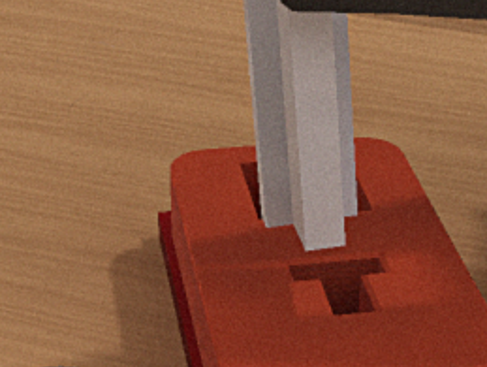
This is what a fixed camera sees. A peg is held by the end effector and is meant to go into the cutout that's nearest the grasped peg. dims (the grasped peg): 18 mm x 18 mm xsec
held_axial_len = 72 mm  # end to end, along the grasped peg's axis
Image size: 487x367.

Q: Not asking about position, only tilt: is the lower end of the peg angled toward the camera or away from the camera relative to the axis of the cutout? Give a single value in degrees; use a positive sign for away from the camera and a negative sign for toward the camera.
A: -7

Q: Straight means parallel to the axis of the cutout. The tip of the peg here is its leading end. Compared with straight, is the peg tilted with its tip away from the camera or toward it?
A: It's tilted with its tip toward the camera.

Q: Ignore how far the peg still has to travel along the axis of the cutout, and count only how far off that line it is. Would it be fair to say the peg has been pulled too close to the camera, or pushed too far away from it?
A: pulled

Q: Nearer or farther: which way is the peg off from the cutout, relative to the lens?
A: Nearer

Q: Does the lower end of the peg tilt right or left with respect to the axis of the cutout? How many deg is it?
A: right, 6°

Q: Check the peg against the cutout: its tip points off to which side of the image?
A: Right

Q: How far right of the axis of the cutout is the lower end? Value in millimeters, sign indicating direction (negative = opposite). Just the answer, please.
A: -5.9

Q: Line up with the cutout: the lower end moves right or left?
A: right
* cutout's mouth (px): [344, 283]
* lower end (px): [316, 228]
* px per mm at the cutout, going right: 5.1
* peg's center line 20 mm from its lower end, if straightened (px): [319, 135]
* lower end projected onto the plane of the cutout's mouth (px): [313, 286]
